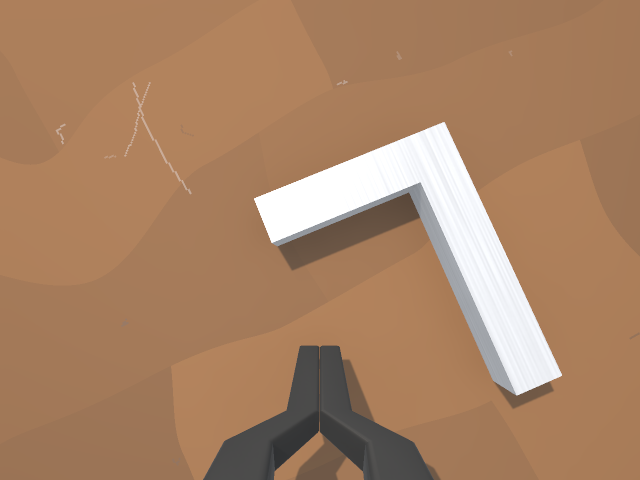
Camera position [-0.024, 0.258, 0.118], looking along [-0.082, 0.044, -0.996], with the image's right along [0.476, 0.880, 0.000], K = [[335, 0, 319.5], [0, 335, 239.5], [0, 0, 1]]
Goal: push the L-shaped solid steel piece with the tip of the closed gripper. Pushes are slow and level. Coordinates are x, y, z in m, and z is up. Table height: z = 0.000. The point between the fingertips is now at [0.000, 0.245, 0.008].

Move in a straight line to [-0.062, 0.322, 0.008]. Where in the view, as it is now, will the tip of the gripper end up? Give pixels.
[430, 85]

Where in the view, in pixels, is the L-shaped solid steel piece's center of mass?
[419, 232]

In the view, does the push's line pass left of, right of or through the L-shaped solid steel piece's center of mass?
Left of it

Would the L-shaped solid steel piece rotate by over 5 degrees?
Yes.
